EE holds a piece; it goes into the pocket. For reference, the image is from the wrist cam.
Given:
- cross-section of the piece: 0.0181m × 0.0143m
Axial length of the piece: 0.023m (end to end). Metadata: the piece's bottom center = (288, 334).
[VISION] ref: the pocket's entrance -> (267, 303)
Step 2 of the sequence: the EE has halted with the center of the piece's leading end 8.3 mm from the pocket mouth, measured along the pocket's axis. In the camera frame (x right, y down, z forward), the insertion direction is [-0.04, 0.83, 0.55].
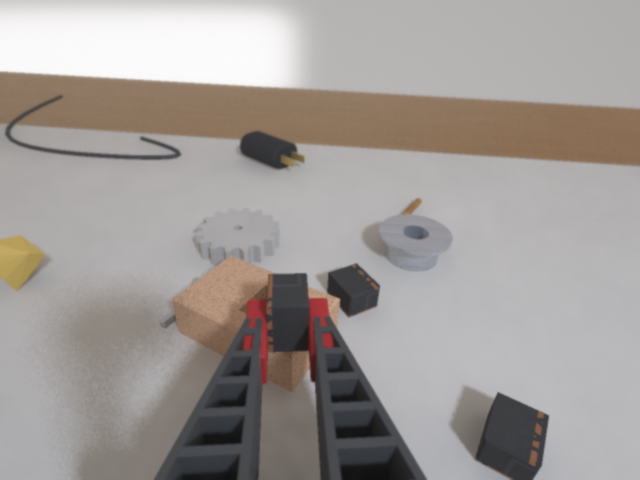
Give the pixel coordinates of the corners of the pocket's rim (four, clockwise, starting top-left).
(238, 310), (265, 284), (294, 297), (268, 324)
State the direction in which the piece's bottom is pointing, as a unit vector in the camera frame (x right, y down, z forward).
[-0.04, 0.83, 0.55]
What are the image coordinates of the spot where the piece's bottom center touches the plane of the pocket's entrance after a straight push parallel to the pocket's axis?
(288, 349)
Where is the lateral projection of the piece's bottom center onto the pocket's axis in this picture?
(266, 288)
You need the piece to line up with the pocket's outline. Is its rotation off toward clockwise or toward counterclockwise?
It's off toward counterclockwise.
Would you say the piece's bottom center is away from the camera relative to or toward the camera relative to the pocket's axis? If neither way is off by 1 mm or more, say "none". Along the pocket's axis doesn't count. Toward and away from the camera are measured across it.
Toward
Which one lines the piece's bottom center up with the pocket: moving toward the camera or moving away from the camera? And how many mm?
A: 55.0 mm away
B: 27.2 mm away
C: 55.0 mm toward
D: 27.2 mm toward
B
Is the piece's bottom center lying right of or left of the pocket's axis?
Right
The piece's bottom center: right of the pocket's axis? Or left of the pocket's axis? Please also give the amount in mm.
Right, 8.2 mm
